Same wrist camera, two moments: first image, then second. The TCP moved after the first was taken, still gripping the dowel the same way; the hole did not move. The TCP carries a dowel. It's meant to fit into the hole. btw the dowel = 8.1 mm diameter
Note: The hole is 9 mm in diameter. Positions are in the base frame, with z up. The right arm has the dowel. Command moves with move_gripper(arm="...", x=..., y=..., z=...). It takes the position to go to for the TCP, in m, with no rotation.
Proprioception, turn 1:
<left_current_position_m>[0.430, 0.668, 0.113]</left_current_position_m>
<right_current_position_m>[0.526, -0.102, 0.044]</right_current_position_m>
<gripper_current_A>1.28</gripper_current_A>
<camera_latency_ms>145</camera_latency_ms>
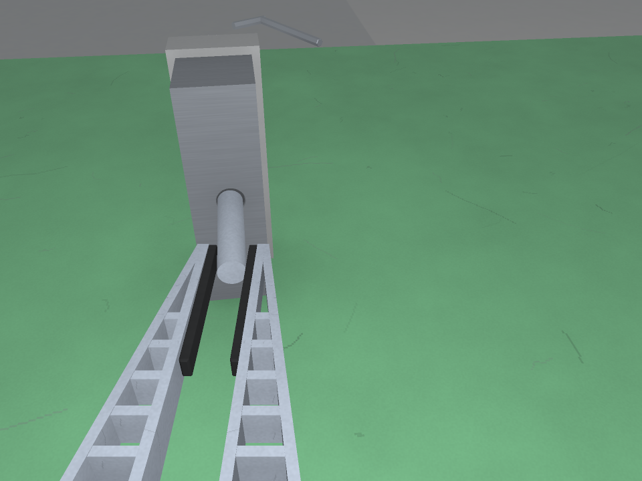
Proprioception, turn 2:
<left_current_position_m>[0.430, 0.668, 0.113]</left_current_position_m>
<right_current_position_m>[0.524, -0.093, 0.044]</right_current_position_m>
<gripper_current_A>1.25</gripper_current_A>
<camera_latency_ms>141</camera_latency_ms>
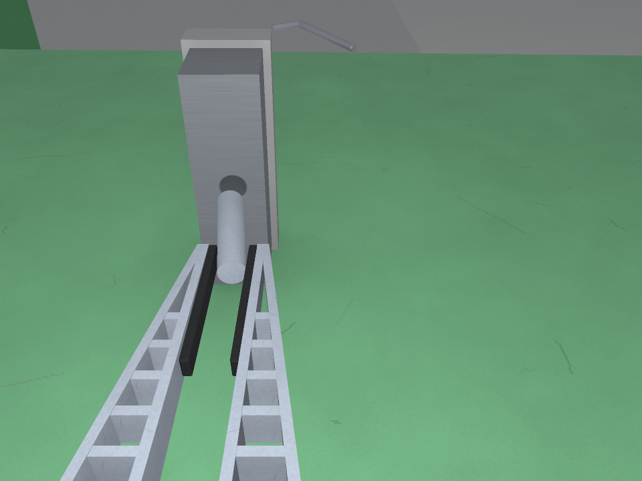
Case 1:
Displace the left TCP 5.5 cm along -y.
move_gripper(arm="left", x=0.430, y=0.613, z=0.113)
